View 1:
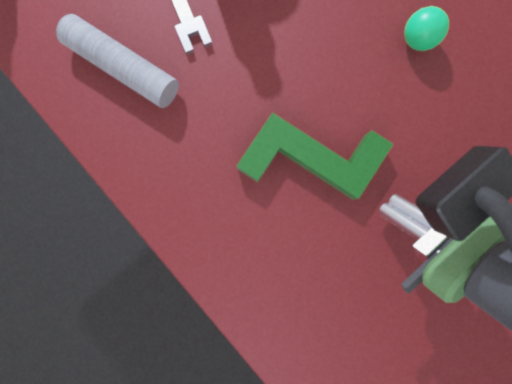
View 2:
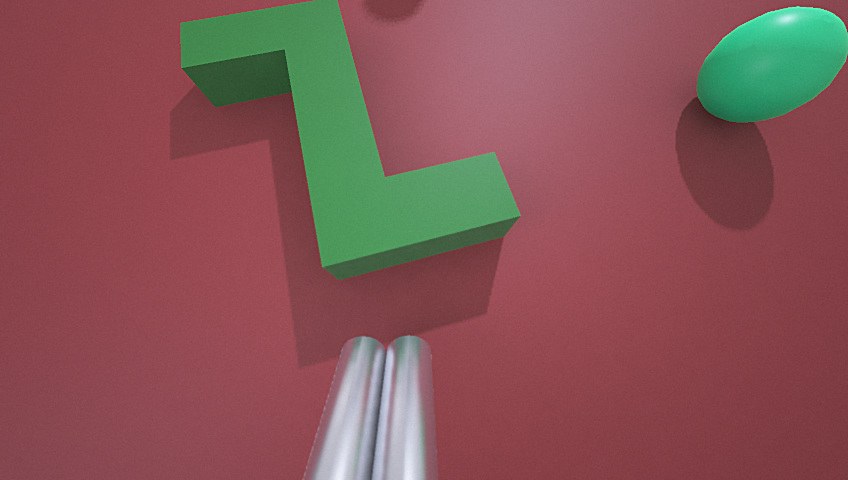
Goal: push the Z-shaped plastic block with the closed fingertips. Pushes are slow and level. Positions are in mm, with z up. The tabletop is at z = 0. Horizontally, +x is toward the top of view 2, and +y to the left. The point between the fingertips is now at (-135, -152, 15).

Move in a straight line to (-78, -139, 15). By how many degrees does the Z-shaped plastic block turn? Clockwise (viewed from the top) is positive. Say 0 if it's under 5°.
0

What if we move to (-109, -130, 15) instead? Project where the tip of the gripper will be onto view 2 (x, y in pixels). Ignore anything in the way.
(327, 271)

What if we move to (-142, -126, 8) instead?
(308, 374)

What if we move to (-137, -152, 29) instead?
(381, 363)
